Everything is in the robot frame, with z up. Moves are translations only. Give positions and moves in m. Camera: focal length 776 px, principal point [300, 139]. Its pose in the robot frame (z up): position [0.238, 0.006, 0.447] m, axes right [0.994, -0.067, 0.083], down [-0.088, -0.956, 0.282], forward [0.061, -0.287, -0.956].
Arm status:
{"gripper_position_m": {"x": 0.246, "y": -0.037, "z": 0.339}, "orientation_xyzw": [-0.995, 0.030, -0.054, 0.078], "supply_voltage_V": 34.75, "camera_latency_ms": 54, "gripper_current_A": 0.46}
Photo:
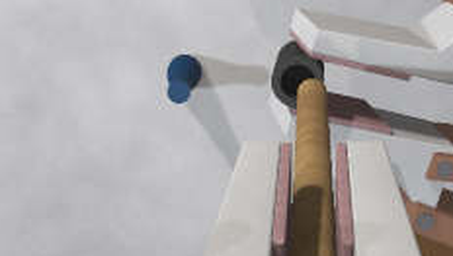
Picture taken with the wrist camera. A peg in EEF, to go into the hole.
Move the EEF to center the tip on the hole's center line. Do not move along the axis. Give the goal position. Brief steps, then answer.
Now at {"x": 0.246, "y": -0.037, "z": 0.339}
Move by {"x": -0.003, "y": 0.000, "z": 0.000}
x: 0.246 - 0.003 = 0.243
y: -0.037 + 0.000 = -0.037
z: 0.339 + 0.000 = 0.339
Answer: {"x": 0.243, "y": -0.037, "z": 0.339}
